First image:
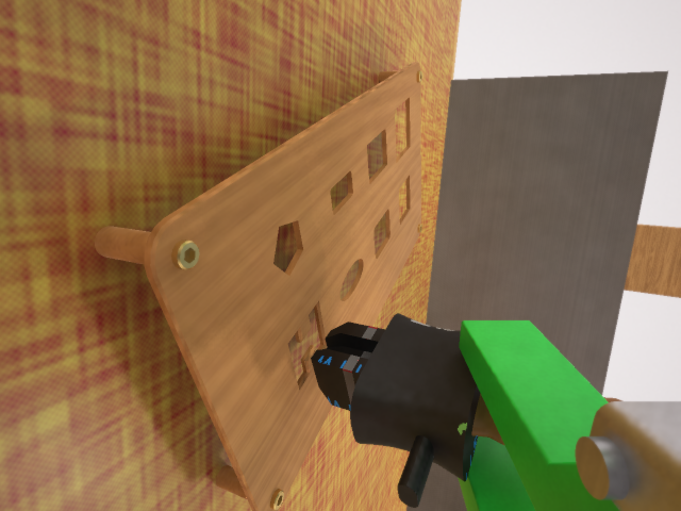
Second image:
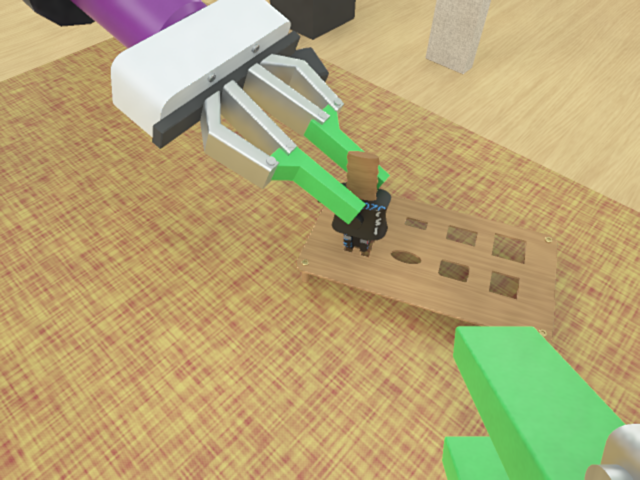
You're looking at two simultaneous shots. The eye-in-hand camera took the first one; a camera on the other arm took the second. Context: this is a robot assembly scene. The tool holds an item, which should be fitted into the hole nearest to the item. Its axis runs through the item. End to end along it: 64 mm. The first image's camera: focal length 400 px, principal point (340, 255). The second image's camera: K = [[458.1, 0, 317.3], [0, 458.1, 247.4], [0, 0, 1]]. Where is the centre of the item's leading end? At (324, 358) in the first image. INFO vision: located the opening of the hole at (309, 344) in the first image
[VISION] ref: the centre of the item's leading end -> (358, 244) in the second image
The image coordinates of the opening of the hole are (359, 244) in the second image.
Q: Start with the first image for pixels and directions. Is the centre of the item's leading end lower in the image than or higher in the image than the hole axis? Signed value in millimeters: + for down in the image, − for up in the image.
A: 2.3

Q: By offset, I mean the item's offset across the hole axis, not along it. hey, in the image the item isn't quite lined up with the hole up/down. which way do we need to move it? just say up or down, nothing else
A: up

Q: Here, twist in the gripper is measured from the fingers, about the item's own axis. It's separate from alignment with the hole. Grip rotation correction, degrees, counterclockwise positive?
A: -14°

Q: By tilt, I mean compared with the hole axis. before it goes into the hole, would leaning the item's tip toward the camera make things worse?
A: no

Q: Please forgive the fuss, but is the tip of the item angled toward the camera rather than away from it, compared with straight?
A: No

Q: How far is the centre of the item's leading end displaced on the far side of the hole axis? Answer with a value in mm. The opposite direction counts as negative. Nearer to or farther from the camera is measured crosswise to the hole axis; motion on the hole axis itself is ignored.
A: 2.9

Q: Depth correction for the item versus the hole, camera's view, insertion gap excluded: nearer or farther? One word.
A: nearer

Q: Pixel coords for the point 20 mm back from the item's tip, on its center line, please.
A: (400, 378)

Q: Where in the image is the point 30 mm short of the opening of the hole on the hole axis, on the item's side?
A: (429, 374)

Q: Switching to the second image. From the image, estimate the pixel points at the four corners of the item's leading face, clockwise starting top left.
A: (353, 237), (369, 240), (364, 252), (348, 248)

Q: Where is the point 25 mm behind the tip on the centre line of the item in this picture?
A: (360, 213)

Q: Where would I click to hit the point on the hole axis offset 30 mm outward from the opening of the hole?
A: (363, 209)

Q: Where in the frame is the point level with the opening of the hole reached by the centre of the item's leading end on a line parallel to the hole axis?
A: (358, 248)

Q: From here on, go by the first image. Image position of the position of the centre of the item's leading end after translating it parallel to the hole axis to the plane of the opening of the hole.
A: (311, 355)

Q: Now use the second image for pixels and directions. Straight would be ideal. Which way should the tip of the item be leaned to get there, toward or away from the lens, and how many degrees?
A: Away from the lens, 4°
